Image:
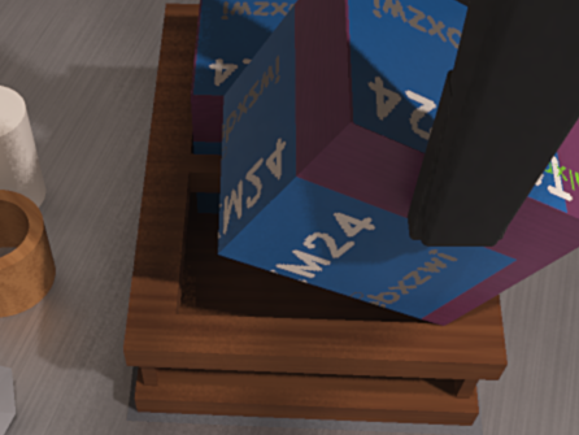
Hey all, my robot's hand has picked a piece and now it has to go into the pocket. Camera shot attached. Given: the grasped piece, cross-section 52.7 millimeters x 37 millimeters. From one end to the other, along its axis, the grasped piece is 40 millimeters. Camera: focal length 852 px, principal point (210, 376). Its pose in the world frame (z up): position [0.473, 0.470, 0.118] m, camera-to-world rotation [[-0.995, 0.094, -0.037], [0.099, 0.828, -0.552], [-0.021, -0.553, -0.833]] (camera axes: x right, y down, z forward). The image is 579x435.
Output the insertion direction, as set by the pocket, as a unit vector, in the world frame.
[-0.02, -0.10, -1.00]

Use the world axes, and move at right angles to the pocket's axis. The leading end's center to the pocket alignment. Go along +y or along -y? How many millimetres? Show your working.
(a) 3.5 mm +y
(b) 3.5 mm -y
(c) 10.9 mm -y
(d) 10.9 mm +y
Move right ≈ -5.2 mm, along [-0.96, 0.27, -0.01]
Move to the far side ≈ 2.2 mm, along [-0.27, -0.96, 0.10]
y: -5.2 × 0.27 + 2.2 × -0.96 = -3.5 mm
Answer: b

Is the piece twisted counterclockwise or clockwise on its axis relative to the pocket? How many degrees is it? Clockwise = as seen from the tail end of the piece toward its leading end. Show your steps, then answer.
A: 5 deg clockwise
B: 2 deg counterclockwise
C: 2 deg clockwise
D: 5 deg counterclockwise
Across its leading end, its midline runs from (221, 171) to (437, 250)
Matched to the pocket, that would run from (221, 167) to (437, 253)
So it's rolled about 2° counterclockwise
Answer: B

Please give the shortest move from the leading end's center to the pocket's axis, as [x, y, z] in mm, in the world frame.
[4.4, -3.5, 0.3]

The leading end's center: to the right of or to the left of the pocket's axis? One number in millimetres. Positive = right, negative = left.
5.2

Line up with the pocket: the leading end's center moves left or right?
Left

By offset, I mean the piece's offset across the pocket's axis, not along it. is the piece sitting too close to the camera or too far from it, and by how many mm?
too close to the camera, 2.2 mm

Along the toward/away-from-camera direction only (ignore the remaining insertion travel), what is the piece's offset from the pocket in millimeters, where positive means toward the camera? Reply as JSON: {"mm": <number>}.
{"mm": 2.2}
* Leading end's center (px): (335, 213)
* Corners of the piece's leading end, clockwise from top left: (223, 96), (430, 180), (443, 326), (217, 254)
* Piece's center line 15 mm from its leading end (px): (382, 172)
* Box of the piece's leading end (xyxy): [217, 96, 443, 326]
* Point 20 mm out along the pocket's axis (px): (313, 182)
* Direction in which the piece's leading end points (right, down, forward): [-0.46, 0.35, 0.81]
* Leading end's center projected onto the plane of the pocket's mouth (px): (329, 254)
